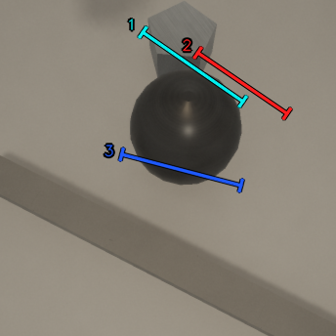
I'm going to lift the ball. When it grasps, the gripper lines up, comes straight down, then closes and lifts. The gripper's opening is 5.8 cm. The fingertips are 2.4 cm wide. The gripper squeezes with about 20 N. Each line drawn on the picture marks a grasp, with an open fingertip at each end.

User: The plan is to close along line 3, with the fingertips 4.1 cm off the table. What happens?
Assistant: It slips out as the fingers close.
